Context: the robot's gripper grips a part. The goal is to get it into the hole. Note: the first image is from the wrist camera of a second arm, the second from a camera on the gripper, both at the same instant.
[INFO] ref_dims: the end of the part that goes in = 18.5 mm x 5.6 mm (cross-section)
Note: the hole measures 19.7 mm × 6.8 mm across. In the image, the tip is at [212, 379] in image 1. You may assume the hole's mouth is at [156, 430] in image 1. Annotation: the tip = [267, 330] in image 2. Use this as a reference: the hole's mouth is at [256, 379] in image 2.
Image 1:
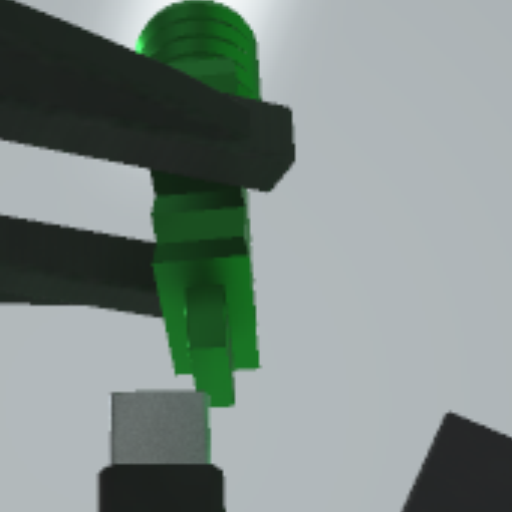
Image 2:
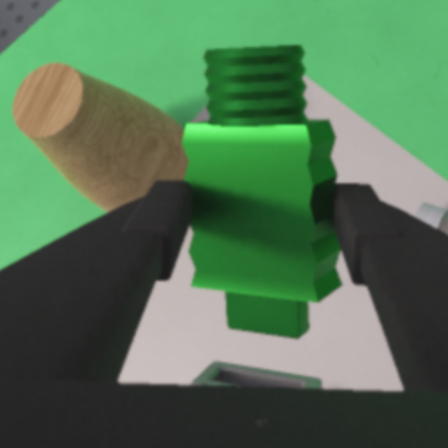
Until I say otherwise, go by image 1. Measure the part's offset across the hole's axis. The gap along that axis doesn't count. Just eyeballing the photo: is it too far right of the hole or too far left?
It's too far right.

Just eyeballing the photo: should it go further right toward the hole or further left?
It should go further left.

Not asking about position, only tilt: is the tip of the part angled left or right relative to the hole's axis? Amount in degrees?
0°

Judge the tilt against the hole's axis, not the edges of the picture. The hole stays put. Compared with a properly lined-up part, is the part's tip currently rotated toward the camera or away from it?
The tip is rotated 3° toward the camera.

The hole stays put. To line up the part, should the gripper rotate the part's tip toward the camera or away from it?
Rotate the tip 3° away from the camera.

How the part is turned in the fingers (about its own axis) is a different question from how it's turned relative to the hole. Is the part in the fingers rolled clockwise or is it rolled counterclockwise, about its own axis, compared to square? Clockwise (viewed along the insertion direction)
Clockwise

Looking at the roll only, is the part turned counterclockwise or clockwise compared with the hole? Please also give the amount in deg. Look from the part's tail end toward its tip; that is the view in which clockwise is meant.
Clockwise, 8°

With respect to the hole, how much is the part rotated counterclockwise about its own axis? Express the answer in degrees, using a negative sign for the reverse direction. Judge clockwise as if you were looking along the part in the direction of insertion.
-8

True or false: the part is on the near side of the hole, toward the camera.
False

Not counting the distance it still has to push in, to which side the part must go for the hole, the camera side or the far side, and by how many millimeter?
To the camera side, 0.8 mm.

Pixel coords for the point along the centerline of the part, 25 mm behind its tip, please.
[205, 237]

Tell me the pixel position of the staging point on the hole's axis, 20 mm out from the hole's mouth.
[153, 307]

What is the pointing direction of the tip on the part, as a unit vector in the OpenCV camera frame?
[0.01, 0.88, -0.48]

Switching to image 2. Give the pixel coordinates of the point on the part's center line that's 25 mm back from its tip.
[262, 221]

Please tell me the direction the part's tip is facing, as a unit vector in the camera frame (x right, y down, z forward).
[0.05, 1.00, 0.08]

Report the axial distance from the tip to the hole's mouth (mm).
8.2 mm

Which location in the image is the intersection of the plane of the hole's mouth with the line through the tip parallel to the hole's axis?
[267, 365]

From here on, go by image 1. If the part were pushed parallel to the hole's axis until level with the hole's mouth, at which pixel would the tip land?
[214, 430]
